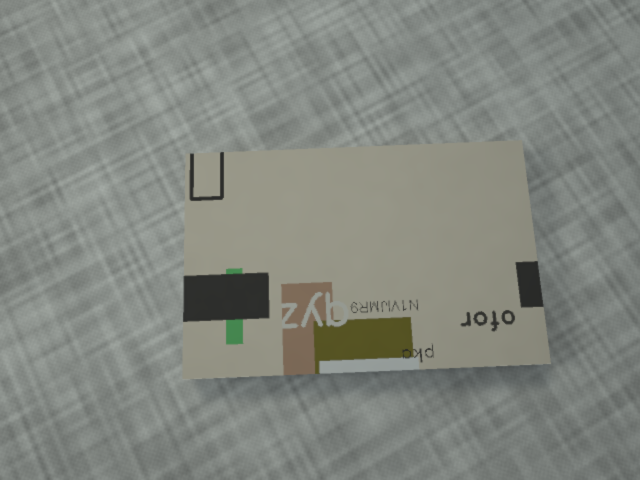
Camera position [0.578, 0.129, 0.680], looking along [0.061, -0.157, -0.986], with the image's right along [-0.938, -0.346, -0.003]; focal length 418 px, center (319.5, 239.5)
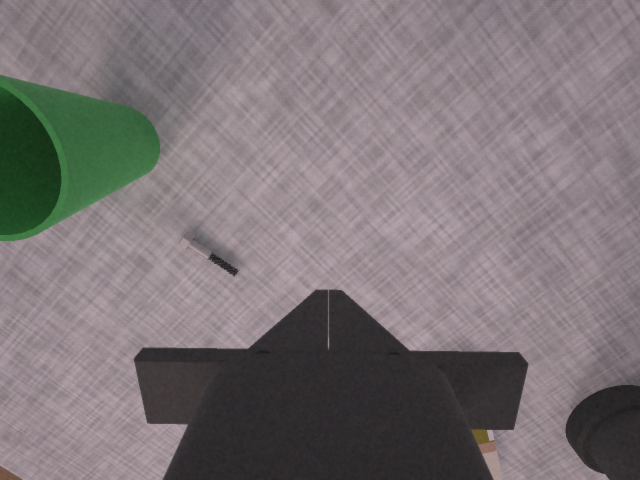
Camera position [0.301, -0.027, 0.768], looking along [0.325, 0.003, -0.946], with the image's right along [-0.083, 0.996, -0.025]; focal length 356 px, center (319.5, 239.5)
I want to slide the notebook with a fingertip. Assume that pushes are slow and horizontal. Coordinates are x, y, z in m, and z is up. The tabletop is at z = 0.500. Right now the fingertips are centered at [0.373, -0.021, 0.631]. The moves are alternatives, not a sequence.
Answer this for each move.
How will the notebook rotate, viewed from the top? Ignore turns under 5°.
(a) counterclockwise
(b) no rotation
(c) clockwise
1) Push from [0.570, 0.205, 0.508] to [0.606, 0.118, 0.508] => c
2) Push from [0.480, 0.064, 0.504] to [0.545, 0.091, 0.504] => b
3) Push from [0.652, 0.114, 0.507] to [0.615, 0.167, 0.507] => a
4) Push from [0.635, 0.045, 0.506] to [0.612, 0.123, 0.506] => a
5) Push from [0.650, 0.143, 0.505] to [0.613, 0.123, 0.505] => b
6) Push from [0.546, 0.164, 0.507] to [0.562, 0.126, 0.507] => b
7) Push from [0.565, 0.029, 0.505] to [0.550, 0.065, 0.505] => c
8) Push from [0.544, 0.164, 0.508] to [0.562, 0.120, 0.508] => b
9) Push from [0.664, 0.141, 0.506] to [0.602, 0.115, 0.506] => b
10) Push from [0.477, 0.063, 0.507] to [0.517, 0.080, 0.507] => b
